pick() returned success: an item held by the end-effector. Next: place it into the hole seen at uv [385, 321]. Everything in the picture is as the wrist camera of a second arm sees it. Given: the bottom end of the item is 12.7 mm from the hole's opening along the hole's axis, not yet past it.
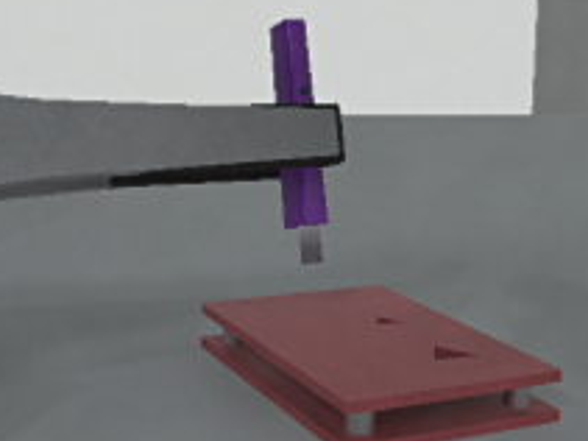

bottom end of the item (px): (309, 264)
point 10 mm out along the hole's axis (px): (387, 273)
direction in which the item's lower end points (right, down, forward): [0.10, 0.99, -0.10]
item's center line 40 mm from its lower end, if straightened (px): (314, 61)

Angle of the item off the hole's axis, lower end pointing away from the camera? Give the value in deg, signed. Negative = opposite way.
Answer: -14.0

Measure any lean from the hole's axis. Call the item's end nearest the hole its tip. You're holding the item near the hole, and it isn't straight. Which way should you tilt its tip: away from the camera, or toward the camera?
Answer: away

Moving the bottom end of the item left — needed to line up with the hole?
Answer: no

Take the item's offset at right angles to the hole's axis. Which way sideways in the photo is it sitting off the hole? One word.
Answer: left

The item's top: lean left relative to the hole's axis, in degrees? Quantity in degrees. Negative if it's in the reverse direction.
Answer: 7.2

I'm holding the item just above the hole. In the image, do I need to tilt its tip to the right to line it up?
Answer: No

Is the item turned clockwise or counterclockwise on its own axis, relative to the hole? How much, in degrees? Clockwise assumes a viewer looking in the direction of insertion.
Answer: Unclear from this view: somewhere between 25.0° clockwise and 30.0° counterclockwise. I'd look again from closer, or from another side.

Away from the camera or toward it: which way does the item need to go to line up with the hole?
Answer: away

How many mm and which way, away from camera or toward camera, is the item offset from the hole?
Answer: 5.4 mm toward the camera.
